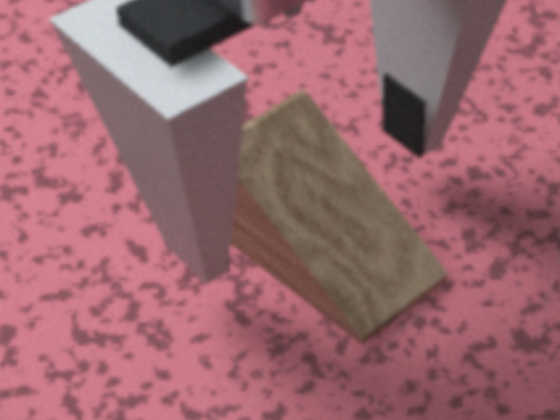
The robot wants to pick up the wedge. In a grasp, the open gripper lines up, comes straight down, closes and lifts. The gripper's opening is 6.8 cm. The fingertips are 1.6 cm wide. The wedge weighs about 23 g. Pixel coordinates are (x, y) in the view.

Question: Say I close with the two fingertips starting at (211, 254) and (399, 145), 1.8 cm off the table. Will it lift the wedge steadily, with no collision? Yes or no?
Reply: Yes
